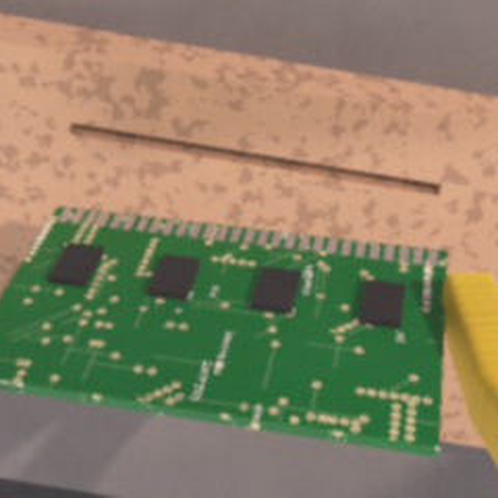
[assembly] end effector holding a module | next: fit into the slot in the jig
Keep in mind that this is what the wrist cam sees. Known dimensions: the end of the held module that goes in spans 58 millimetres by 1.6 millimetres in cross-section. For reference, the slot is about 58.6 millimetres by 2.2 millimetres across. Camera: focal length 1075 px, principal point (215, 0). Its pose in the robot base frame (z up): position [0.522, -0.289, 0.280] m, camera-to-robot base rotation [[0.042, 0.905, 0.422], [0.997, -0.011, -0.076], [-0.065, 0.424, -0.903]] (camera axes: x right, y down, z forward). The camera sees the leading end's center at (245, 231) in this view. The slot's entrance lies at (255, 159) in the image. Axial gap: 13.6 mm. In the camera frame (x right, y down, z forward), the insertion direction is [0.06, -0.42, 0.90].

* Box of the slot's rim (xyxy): [72, 122, 440, 195]
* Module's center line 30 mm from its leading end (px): (197, 373)
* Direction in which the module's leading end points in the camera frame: [0.22, -0.38, 0.90]
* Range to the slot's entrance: 17.0 cm
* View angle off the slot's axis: 34 degrees
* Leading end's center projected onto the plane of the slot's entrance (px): (249, 178)
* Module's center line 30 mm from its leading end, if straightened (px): (235, 384)

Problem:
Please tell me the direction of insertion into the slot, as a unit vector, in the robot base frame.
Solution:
[0.00, 0.00, -1.00]

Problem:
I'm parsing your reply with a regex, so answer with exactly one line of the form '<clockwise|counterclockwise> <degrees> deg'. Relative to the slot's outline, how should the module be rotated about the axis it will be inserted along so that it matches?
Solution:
clockwise 10 deg

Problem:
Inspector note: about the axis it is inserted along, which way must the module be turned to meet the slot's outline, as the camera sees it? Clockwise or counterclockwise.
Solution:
clockwise

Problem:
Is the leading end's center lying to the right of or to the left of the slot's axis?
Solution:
Left

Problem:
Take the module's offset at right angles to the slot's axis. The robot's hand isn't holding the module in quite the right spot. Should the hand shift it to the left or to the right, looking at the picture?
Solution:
It should shift it to the right.

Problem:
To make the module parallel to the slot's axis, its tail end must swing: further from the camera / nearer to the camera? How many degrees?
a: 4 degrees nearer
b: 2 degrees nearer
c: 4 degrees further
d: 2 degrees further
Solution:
d

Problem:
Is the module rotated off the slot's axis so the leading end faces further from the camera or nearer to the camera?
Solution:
Further

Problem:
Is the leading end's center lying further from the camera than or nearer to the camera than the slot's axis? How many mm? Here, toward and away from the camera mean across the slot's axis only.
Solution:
Further, 4 mm

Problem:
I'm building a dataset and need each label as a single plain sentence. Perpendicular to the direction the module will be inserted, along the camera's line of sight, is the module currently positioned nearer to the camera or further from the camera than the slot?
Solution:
It is positioned further from the camera.

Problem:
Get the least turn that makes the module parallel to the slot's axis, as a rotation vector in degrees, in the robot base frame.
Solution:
[-9, 2, 0]

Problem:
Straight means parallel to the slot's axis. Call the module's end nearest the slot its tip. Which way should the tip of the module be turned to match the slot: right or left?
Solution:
Left
